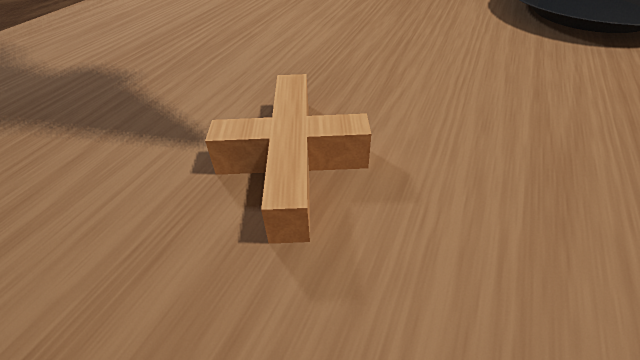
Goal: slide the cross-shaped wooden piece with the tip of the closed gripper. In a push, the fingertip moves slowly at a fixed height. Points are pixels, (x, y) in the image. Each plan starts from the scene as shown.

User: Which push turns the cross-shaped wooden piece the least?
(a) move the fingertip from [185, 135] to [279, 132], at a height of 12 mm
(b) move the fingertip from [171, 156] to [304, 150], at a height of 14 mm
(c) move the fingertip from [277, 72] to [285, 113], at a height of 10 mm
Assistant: (c)
